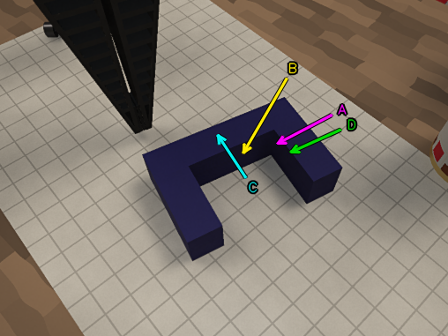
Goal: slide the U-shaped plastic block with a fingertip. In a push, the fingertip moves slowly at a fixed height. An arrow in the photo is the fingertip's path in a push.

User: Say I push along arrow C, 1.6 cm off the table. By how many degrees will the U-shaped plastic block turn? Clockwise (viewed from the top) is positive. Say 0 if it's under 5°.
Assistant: 0

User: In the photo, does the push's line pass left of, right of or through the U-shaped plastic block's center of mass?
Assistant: Through it

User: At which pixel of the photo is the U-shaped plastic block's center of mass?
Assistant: [236, 165]
